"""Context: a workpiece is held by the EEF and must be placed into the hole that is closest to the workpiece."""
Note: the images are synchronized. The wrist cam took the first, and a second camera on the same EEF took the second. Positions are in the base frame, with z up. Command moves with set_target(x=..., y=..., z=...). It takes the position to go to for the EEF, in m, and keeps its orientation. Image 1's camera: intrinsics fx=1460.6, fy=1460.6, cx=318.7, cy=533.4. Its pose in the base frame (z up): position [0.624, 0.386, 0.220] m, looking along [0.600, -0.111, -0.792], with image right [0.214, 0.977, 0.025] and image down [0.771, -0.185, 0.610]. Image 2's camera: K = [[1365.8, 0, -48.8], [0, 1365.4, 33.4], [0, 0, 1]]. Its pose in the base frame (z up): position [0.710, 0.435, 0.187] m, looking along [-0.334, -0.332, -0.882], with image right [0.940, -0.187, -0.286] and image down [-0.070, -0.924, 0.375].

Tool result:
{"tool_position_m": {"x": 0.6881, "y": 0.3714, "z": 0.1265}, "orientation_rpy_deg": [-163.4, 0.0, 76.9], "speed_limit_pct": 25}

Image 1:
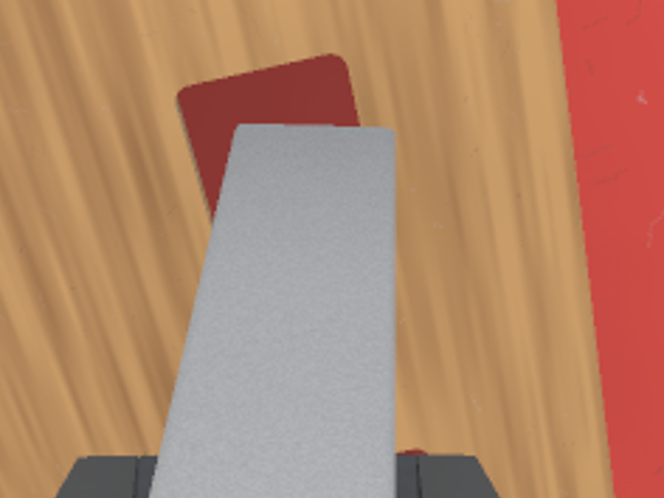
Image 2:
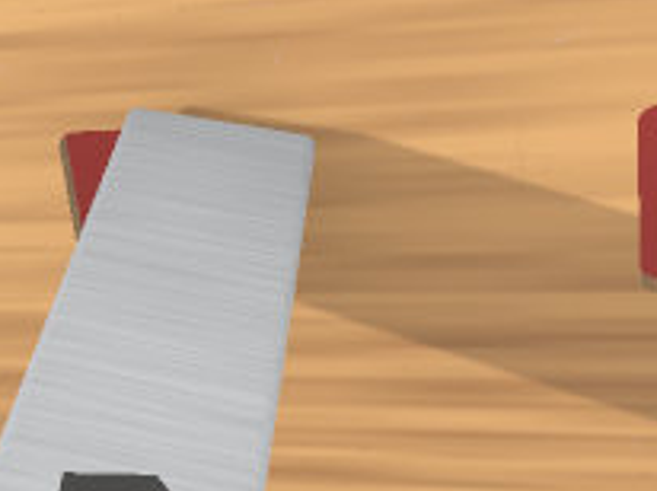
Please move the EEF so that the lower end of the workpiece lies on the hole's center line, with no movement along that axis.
set_target(x=0.6830, y=0.3686, z=0.1265)
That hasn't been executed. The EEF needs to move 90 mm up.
set_target(x=0.6881, y=0.3714, z=0.2165)
